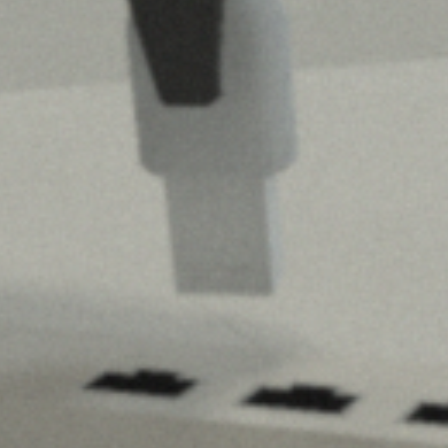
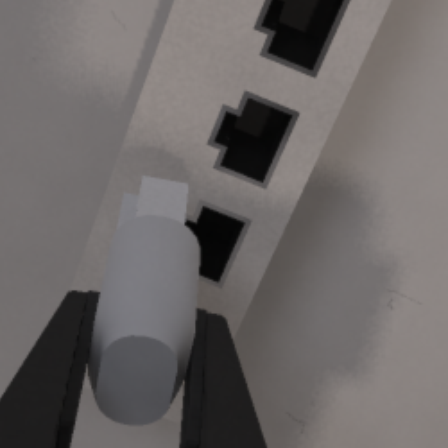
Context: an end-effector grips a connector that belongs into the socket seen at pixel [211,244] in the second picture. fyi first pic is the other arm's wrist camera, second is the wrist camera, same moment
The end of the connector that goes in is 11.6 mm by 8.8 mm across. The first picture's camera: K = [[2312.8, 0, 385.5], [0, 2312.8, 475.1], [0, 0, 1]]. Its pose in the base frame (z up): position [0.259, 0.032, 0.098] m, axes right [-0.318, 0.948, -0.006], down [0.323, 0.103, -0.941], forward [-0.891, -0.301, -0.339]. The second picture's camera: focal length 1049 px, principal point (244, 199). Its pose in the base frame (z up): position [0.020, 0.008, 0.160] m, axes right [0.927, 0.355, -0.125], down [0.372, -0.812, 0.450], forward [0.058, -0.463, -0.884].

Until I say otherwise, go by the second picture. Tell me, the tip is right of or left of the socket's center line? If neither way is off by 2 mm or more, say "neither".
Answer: Left

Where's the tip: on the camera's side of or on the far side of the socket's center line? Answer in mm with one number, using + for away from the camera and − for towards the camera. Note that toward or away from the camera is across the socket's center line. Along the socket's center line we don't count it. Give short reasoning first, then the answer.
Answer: The second picture: tip at (159, 213), socket at (211, 244)
The first picture: tip at (231, 285), socket at (141, 385)
Let g be the gap along the axis, d the offset away from the second picture's camera, and s the offset to the right in the second picture
s ≈ -9.0 mm
In the second picture it looks -2.1 mm out along the axis: 0.51 g + 0.86 d + 0.05 s = -2.1
In the first picture it looks 11.2 mm out along the axis: 0.95 g + 0.12 d - 0.28 s = 11.2
Solving: g = 10.1 mm, d = -7.9 mm
Answer: -7.9

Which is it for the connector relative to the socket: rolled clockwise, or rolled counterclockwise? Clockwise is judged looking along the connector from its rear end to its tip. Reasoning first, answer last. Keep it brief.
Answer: Across its tip, its midline runs from (129, 207) to (189, 218)
Matched to the socket, that would run from (130, 203) to (187, 222)
So it's rolled about 9° counterclockwise
Answer: Counterclockwise

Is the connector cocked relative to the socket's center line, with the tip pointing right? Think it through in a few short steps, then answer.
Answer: Tip at (159, 213)
30 mm back along its center line: (141, 341)
If it were straight, that would be at (109, 329)
The difference has a component of 34.1 px right
At about 8.36 px/mm, that's 34.1 / 8.36 = 4.1 mm
Its rear end leans asin(4.1 / 30) = 8° that way, so its tip points left
Answer: No

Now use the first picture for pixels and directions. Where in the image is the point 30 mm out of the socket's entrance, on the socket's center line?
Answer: (129, 127)

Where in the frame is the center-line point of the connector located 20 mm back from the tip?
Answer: (215, 120)

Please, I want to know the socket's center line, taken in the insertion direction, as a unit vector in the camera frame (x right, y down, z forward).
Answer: [0.01, 0.94, 0.34]

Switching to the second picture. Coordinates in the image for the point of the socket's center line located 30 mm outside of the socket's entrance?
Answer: (176, 355)

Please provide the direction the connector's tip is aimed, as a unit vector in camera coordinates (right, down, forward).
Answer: [0.00, -0.50, 0.87]

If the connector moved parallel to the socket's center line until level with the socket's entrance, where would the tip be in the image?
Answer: (172, 182)

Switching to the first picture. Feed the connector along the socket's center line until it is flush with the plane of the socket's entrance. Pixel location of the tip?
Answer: (233, 368)
